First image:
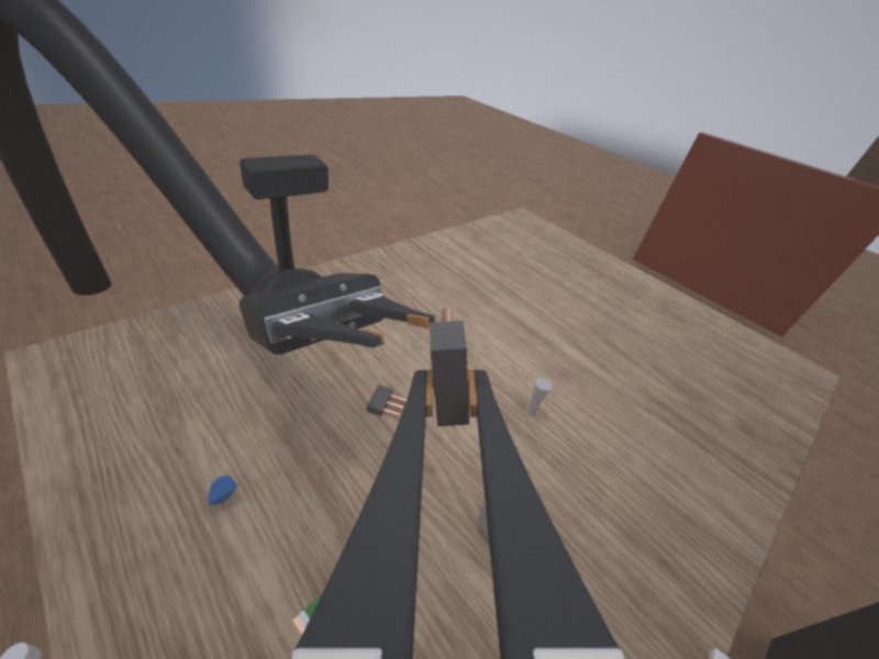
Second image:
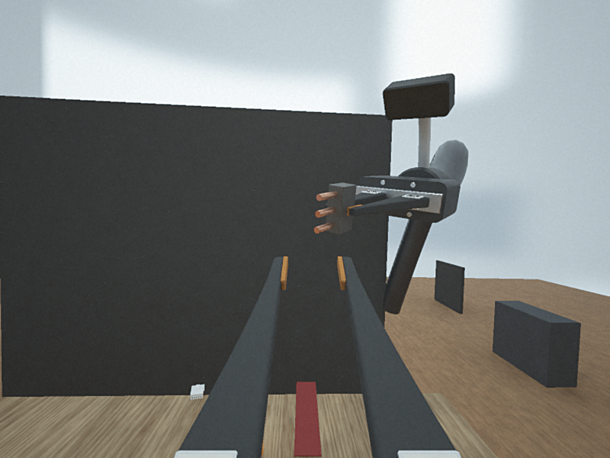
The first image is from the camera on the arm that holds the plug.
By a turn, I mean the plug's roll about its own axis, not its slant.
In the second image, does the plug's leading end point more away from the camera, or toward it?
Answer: toward
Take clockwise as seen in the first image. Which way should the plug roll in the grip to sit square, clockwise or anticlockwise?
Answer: clockwise
